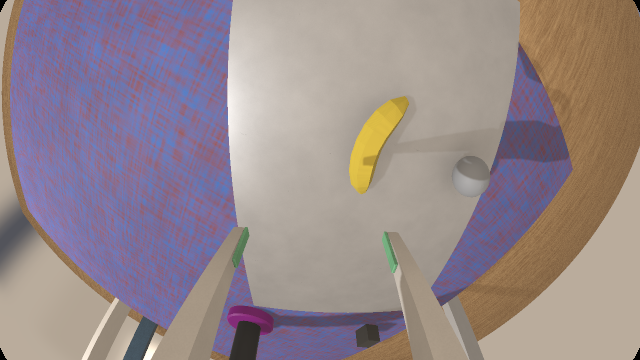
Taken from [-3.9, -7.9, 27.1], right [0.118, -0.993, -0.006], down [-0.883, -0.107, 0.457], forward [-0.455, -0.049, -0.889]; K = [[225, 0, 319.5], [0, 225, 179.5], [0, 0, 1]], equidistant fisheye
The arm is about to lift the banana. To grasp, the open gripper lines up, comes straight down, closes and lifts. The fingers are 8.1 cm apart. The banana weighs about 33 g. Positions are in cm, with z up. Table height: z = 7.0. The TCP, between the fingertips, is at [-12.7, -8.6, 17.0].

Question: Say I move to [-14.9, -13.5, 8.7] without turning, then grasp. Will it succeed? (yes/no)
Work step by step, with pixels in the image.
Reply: Open fingertips: [323, 198] and [403, 200]
Their height above the table: 1.7 cm
Way in: clear.
Between the pads: nothing. They close 0.8 cm short of it.
Answer: no

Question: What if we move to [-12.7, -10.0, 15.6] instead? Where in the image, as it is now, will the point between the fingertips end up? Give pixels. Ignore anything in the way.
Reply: [337, 222]

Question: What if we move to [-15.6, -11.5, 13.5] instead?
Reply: [348, 236]
